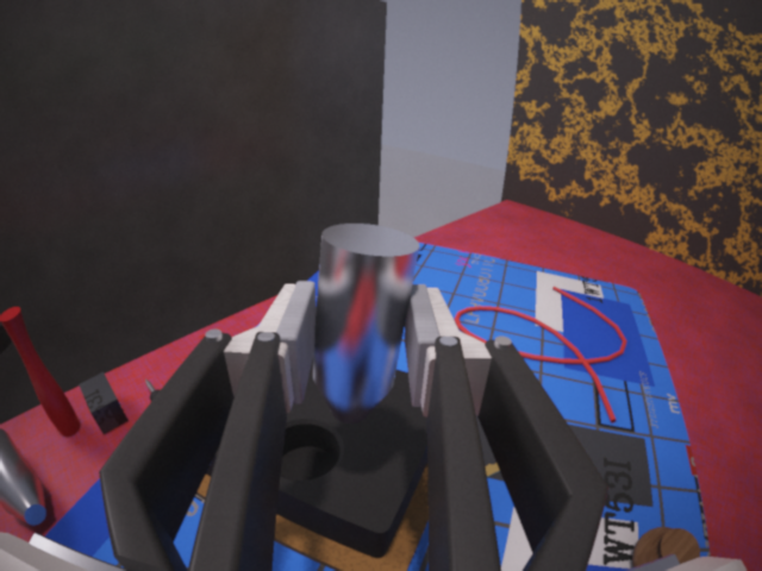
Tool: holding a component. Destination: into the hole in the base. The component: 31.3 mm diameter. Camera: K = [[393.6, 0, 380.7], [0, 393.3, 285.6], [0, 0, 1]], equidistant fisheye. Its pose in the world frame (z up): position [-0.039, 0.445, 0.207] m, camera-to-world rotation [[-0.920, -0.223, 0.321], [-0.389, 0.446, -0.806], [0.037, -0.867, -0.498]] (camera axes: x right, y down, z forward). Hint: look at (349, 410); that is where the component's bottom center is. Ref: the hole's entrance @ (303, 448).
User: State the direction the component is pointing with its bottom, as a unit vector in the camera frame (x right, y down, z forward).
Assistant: [-0.13, 0.90, 0.42]

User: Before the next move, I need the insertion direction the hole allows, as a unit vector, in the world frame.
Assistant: [0.00, 0.00, -1.00]

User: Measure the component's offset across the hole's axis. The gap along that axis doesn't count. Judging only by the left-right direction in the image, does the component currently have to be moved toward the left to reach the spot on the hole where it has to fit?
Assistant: Yes

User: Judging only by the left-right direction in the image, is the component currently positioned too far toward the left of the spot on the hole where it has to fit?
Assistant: No

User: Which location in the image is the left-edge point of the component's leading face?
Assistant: (331, 411)

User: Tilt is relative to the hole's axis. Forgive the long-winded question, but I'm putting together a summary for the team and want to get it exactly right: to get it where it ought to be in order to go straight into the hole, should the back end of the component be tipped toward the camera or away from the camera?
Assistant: Toward

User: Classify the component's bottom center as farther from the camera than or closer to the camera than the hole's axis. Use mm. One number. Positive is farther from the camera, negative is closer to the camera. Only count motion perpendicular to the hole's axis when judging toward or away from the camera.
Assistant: -6

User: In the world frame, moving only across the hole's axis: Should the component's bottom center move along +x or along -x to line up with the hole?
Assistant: +x

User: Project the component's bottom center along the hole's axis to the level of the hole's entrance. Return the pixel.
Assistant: (350, 455)

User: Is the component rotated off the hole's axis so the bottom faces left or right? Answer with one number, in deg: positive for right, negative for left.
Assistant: -6

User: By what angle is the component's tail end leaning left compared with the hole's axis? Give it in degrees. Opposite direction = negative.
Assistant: -6

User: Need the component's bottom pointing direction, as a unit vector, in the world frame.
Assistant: [0.05, 0.12, -0.99]

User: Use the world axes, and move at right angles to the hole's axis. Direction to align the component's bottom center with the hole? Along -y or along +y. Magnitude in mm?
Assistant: 7 mm +y
